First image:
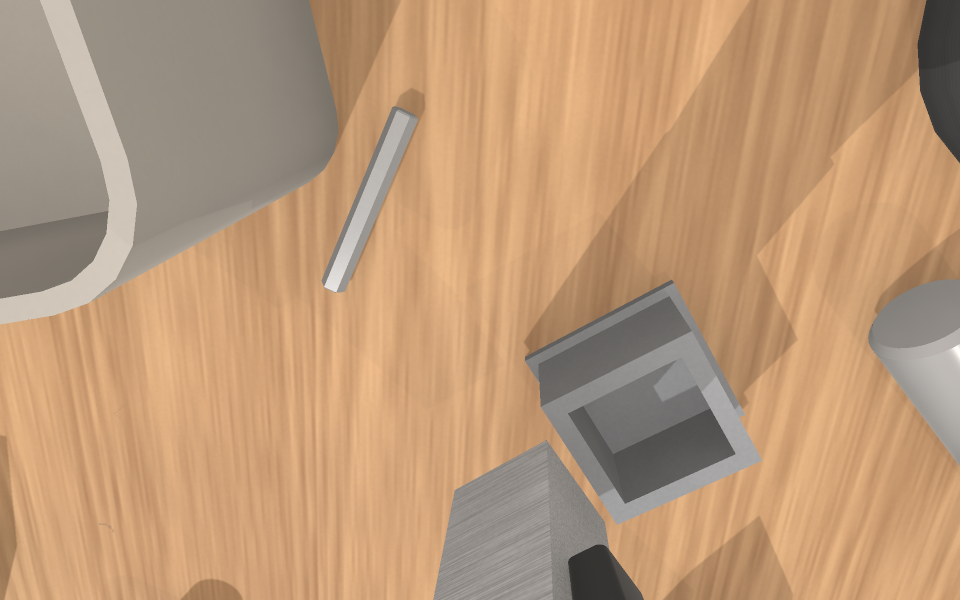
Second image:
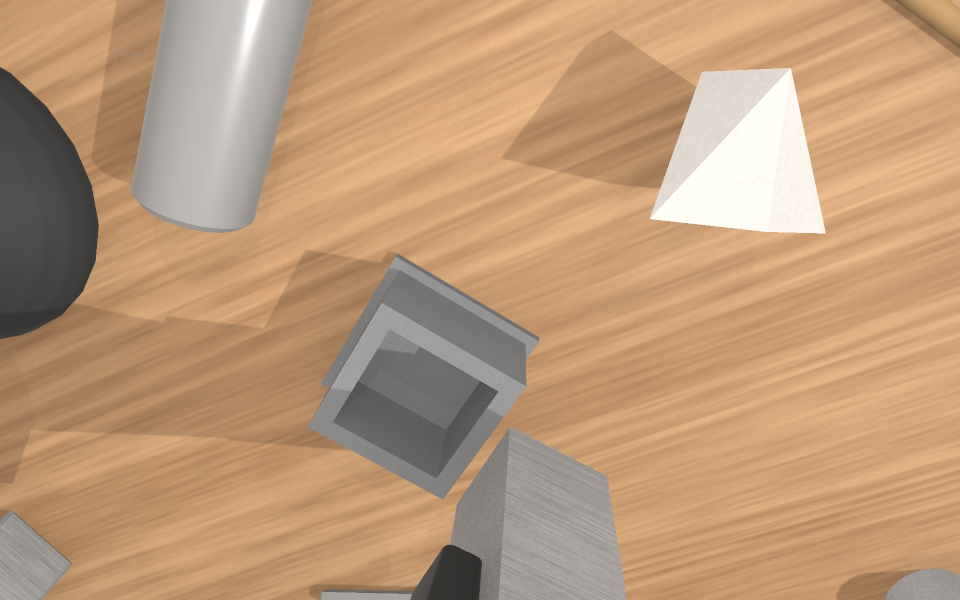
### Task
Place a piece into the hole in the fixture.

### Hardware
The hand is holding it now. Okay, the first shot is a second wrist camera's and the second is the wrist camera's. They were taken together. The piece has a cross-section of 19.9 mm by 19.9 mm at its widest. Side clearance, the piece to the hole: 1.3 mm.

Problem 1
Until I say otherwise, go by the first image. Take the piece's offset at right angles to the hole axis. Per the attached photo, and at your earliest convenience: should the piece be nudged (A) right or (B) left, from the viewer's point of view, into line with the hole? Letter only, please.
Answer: A
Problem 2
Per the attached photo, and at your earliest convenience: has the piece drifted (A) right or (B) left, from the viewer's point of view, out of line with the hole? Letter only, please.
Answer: B
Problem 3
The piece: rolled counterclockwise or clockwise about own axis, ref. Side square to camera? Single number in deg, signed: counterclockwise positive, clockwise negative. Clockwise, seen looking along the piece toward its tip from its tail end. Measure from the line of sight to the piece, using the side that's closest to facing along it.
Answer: 33
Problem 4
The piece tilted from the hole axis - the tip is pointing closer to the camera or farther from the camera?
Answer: farther
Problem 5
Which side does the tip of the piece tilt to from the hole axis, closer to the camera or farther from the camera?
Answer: farther
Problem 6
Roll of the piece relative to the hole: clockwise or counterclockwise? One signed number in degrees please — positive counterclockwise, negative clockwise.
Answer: 3
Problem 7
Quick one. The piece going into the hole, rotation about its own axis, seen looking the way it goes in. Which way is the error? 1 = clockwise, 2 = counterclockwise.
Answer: 2
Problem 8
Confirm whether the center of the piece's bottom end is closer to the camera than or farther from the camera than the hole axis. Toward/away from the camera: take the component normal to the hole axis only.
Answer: farther
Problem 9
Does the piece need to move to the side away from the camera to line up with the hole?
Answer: No
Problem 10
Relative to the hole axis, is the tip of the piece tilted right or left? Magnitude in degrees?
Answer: 1° right
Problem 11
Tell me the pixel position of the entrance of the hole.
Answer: (652, 433)
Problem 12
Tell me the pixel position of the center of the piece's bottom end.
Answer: (529, 503)
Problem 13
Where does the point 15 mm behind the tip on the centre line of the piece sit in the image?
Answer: (529, 558)
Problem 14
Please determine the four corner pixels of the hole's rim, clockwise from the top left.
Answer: (567, 413), (681, 357), (735, 454), (625, 503)
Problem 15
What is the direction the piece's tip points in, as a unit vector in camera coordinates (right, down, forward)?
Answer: [0.08, -0.31, 0.95]
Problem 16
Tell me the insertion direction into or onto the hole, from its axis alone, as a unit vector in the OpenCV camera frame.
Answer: [0.06, -0.35, 0.94]
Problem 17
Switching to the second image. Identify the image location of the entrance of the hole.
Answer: (414, 407)
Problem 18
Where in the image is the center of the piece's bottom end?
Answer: (530, 487)
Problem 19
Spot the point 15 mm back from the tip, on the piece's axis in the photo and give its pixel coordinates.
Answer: (529, 546)
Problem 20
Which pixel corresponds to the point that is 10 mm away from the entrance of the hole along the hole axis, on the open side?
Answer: (405, 437)
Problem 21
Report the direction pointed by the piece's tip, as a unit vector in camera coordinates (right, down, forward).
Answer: [0.08, -0.39, 0.92]
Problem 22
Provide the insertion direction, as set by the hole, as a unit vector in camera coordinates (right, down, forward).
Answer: [0.06, -0.36, 0.93]
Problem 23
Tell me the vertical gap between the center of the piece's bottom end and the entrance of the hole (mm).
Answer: 4
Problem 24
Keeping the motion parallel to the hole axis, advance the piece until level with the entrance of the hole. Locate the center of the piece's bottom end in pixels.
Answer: (530, 473)
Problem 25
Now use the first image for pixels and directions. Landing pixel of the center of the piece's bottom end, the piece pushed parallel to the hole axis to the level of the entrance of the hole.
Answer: (529, 489)
